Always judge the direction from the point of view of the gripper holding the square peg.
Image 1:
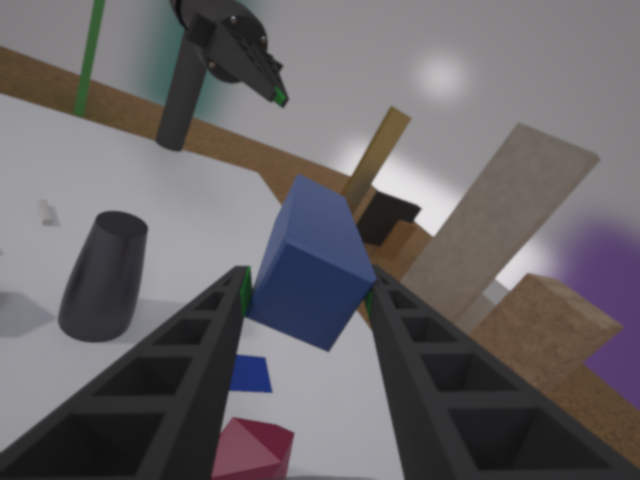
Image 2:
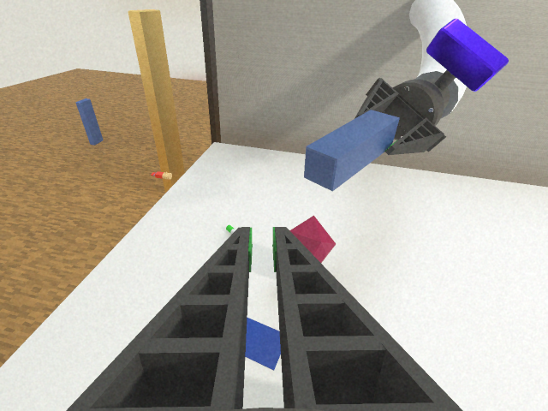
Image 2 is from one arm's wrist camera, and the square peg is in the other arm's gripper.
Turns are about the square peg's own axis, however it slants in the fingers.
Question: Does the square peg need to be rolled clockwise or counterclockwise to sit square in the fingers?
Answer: Counterclockwise

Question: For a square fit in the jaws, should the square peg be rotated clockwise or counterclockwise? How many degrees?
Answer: 27 degrees counterclockwise
